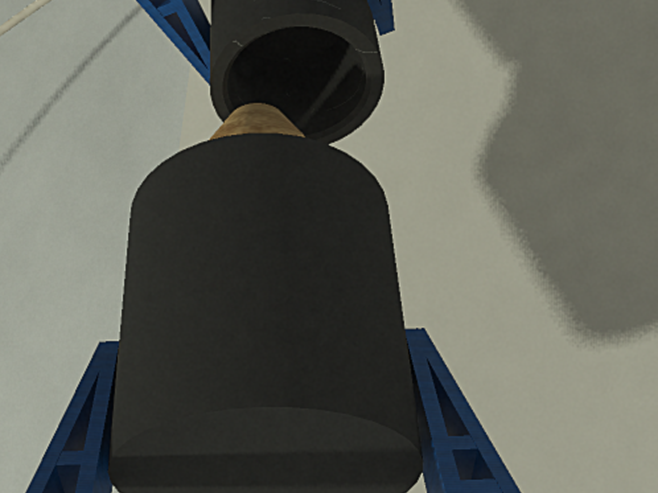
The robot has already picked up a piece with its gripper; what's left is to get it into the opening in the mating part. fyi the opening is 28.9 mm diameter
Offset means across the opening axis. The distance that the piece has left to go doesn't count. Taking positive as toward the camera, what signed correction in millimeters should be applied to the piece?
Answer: +5 mm
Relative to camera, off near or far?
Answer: Far
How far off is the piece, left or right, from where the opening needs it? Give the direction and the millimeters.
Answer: 9 mm left
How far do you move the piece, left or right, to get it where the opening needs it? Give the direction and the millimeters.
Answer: 9 mm right
